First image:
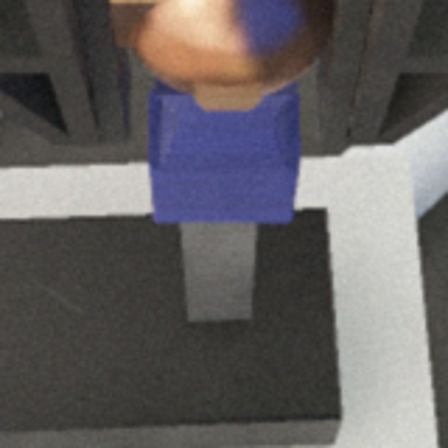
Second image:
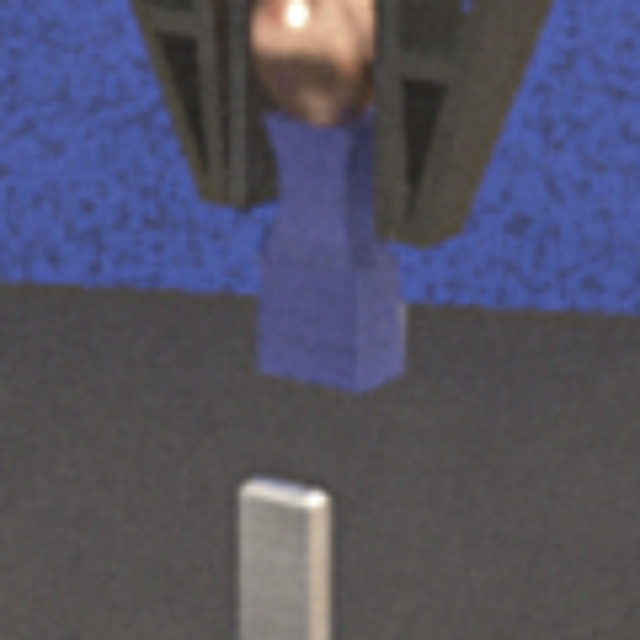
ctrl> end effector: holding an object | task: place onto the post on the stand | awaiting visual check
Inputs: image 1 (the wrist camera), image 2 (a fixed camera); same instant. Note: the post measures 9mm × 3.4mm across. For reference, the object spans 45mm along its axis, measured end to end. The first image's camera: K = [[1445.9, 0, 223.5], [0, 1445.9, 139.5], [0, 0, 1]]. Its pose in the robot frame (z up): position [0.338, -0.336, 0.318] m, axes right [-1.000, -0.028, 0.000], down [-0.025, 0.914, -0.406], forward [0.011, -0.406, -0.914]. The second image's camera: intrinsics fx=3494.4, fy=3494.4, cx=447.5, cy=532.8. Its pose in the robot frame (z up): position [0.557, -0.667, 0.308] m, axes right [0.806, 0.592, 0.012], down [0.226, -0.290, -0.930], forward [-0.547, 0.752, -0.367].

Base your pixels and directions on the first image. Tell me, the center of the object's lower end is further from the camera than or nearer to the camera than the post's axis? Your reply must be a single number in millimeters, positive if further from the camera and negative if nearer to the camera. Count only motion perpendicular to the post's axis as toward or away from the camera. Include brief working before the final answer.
The first image: lower end at (222, 185), post at (217, 142)
The second image: lower end at (330, 373), post at (283, 487)
Let g be the gap along the axis, d the offset away from the first image's camera, and s the offset to the right in the first image
s ≈ 0.5 mm
In the first image it looks -4.2 mm out along the axis: 0.4 g + 0.91 d = -4.2
In the second image it looks 12.1 mm out along the axis: 0.93 g - 0.28 d + 0.21 s = 12.1
Solving: g = 10.2 mm, d = -9.1 mm
Answer: -9.1
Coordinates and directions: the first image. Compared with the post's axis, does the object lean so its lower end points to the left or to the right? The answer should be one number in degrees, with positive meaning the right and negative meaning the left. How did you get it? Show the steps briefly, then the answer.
Lower end at (222, 185)
30 mm back along its center line: (226, 40)
If it were straight, that would be at (222, 41)
The difference has a component of 4.0 px to the right
At about 12.69 px/mm, that's 4.0 / 12.69 = 0.3 mm
Its back end leans asin(0.3 / 30) = 1° that way, so its lower end points to the left
Answer: -1
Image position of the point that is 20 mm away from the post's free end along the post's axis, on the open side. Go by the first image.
(216, 56)
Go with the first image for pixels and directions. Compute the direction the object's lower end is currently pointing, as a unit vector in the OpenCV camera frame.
[-0.01, 0.41, 0.91]
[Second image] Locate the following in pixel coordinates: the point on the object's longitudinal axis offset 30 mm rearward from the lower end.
(327, 98)
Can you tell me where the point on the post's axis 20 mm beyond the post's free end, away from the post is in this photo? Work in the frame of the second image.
(282, 306)
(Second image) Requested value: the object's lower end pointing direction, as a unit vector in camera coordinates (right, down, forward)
[0.00, 0.93, 0.36]
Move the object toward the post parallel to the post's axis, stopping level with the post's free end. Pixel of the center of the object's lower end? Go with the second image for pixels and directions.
(330, 462)
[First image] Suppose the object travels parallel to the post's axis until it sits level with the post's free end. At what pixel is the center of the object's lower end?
(222, 221)
